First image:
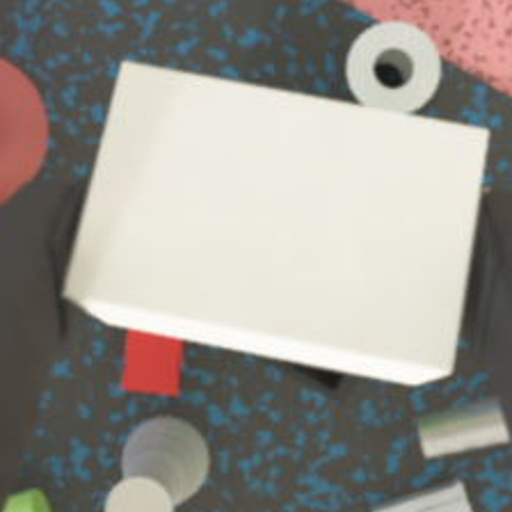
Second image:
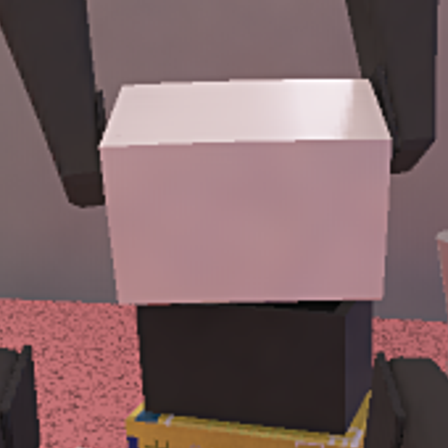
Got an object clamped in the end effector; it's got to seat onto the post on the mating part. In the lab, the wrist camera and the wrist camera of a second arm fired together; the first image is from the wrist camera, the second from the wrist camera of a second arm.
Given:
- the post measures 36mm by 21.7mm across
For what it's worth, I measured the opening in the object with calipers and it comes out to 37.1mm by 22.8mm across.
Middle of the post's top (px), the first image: [270, 276]
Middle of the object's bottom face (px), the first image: [280, 256]
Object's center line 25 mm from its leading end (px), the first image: [280, 214]
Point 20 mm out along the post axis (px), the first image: [262, 293]
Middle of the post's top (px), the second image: [257, 287]
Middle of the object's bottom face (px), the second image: [250, 259]
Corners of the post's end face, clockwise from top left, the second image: [134, 300], [185, 265], [373, 276], [345, 315]
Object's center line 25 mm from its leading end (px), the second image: [245, 117]
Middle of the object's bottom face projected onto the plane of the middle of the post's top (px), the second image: [251, 294]
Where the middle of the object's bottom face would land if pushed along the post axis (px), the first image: [281, 252]
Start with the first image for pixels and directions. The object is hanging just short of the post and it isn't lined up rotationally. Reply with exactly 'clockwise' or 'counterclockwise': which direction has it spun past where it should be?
counterclockwise
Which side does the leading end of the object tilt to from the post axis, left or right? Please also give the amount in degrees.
Left, 2°
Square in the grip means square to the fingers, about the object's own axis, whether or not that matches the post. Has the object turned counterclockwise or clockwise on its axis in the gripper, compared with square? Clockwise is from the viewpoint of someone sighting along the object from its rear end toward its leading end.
Clockwise
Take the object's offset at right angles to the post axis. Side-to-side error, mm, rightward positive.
1.6 mm
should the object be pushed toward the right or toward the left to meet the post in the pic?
toward the left
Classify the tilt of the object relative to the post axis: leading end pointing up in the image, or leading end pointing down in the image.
Down
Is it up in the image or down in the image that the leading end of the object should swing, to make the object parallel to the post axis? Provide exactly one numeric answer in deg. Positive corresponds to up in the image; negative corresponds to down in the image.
15
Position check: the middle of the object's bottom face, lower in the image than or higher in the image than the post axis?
Higher
